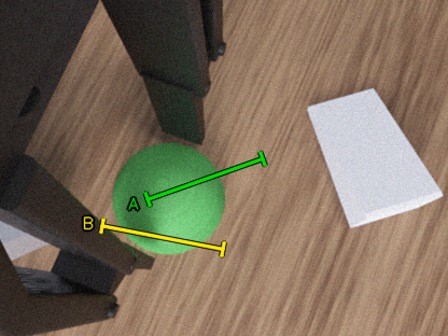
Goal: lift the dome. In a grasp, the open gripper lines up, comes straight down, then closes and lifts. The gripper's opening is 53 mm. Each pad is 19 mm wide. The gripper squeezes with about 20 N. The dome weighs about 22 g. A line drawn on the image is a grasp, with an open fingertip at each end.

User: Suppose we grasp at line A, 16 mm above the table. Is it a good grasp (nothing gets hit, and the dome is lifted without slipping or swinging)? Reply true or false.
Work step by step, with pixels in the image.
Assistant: Open fingertips: [147, 199] and [262, 158]
Way in: a finger hits the dome at [143, 194].
Answer: false
